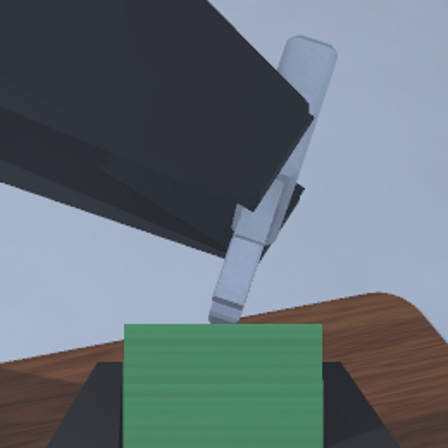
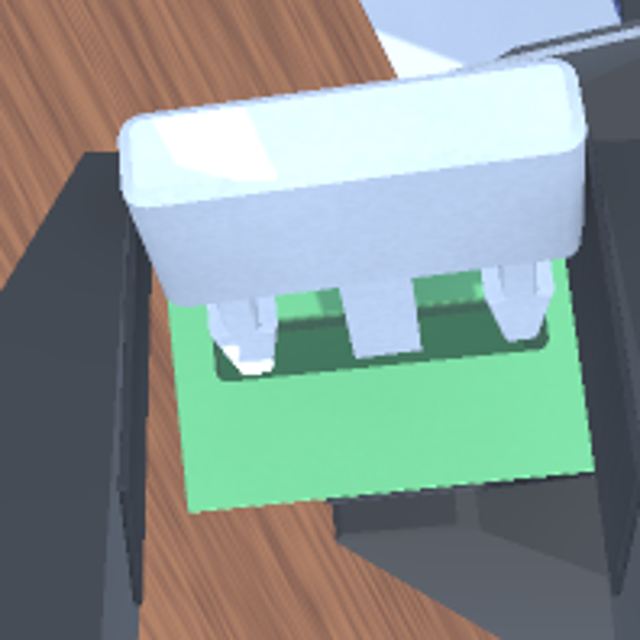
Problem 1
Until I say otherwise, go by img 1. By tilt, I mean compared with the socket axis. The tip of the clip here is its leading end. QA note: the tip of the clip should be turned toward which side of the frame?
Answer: Right

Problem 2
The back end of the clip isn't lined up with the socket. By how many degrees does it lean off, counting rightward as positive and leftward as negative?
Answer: +18°

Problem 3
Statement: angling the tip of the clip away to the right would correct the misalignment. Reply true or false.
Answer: true

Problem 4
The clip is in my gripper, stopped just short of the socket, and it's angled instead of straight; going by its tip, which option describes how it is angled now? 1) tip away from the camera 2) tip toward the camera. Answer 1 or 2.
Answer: 2
